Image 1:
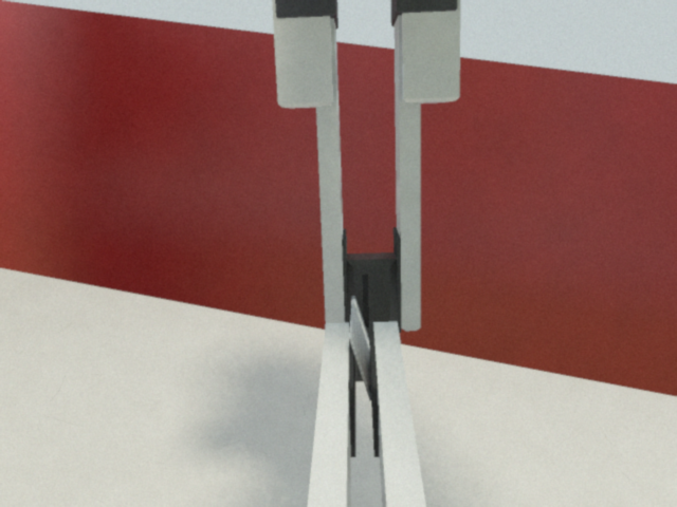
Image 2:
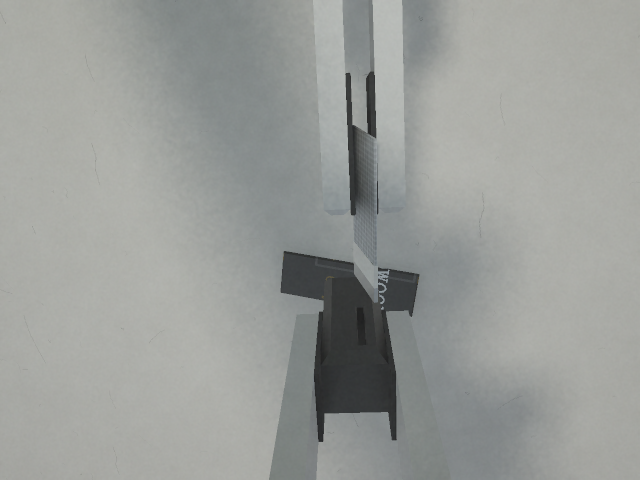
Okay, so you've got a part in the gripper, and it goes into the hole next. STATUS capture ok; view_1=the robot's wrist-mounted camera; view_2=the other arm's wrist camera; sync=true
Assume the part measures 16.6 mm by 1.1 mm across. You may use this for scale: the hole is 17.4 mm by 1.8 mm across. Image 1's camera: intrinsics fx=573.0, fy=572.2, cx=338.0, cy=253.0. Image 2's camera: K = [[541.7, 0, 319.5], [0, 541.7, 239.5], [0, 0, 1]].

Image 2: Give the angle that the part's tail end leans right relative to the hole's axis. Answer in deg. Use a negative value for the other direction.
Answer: +0.7
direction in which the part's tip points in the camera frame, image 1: [0.04, -0.17, 0.98]
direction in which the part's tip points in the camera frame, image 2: [0.05, 0.92, 0.40]
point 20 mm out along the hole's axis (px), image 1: (366, 316)
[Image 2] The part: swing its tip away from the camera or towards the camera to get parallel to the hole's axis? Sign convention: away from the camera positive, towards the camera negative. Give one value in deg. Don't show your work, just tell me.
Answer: +1.8
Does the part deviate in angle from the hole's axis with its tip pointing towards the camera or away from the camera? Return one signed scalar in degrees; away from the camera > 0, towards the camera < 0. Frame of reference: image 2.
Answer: -1.8
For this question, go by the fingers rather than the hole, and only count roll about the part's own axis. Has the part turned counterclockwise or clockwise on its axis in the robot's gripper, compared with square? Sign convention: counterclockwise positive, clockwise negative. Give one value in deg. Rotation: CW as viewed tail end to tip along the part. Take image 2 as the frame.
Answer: +15.9
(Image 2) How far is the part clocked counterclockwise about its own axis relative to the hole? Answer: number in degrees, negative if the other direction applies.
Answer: +15.9
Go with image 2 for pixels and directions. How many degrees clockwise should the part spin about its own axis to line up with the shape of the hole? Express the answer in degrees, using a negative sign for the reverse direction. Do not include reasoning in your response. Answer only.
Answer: +15.9
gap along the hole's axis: 8.7 mm
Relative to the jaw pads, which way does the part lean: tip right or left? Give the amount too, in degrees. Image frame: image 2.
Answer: left, 0.8°
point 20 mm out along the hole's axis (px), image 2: (358, 255)
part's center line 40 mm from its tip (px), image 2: (363, 134)
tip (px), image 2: (365, 287)
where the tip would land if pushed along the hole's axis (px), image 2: (366, 315)
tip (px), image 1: (361, 321)
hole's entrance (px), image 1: (365, 301)
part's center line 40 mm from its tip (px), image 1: (360, 368)
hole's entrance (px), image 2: (361, 324)
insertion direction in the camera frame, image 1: [0.03, -0.14, 0.99]
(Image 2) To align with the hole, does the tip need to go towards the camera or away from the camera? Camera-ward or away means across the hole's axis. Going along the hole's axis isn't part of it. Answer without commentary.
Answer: towards
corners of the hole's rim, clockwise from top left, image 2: (356, 306), (363, 306), (366, 344), (358, 344)
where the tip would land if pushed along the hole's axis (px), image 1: (361, 314)
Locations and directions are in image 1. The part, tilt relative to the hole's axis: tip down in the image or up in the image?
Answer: up
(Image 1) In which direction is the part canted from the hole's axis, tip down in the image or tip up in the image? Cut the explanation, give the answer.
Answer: up
